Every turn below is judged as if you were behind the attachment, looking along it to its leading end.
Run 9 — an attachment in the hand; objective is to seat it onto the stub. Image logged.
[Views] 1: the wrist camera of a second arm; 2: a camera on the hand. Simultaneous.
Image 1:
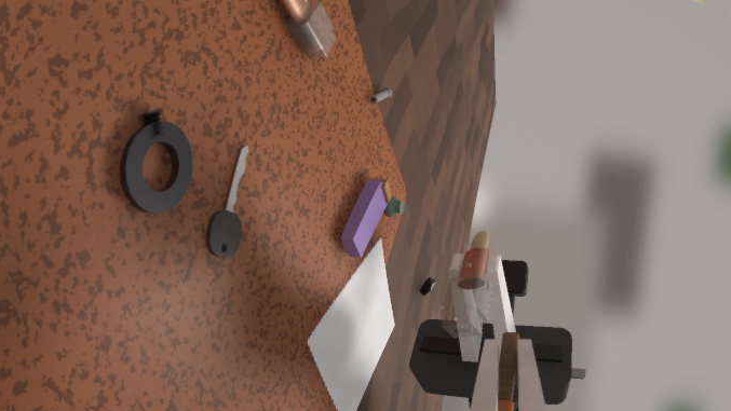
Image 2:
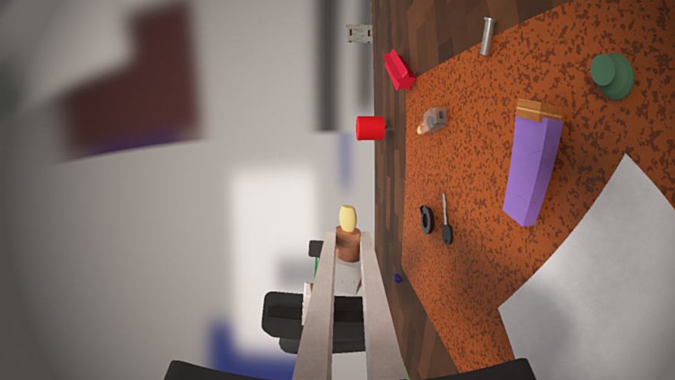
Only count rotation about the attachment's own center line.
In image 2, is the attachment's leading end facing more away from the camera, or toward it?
Away
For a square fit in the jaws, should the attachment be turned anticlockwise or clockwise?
Anticlockwise
